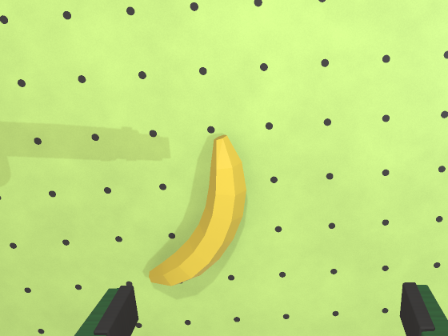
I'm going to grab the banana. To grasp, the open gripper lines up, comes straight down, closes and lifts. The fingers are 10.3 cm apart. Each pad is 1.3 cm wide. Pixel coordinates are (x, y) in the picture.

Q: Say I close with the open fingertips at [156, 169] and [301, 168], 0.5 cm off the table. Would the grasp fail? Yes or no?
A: No
